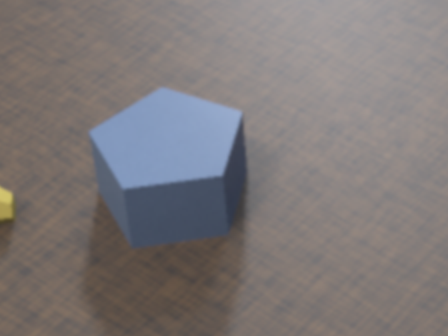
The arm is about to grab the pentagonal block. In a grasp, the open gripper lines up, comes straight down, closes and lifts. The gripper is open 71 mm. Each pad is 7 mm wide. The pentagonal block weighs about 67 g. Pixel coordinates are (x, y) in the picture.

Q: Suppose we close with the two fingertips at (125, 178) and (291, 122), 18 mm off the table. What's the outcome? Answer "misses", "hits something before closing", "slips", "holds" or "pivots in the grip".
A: hits something before closing
